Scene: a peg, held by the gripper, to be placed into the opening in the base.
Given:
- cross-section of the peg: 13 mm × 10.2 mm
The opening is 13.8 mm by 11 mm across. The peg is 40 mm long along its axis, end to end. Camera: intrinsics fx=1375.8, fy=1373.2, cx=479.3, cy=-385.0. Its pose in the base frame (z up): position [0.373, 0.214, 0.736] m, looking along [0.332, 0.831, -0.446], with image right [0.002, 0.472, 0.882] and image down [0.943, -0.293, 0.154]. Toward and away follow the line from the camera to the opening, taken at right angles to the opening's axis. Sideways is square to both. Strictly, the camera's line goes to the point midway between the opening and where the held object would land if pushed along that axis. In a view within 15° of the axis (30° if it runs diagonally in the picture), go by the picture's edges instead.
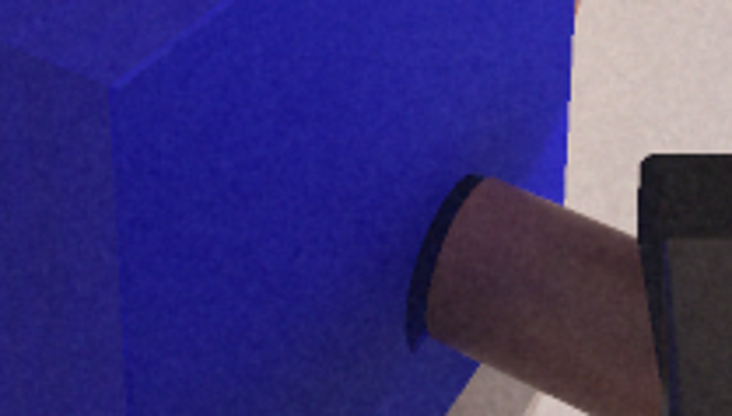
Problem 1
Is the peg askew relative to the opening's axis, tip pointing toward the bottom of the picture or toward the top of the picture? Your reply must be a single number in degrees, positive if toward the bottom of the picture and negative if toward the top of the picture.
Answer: -2
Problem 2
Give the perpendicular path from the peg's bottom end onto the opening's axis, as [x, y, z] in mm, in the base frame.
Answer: [1.1, -0.1, 0.0]
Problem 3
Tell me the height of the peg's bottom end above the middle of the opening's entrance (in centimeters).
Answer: 0.15
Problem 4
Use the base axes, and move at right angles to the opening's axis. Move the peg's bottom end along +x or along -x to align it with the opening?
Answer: +x
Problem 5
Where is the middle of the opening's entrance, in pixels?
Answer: (450, 262)
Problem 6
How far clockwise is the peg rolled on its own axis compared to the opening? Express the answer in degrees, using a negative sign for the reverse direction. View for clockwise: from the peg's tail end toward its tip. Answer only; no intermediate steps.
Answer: 0
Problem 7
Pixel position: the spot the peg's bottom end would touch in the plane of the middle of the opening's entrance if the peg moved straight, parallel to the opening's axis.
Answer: (450, 251)
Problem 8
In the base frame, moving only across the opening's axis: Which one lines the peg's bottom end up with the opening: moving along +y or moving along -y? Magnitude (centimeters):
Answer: 0.01 cm -y
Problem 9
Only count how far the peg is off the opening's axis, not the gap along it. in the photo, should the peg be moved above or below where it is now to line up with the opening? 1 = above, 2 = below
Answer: 2
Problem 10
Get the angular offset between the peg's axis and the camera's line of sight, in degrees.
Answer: 71
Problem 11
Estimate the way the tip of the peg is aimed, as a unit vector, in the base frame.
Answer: [-0.04, 0.00, -1.00]
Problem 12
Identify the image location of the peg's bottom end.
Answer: (466, 257)
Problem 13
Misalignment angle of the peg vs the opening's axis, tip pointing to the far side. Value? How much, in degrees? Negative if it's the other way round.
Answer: -2
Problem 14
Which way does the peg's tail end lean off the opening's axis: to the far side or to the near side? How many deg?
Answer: 2 degrees to the far side
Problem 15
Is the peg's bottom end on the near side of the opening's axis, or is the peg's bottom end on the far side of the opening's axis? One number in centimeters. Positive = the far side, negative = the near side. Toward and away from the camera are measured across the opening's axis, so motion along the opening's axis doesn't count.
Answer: -0.08
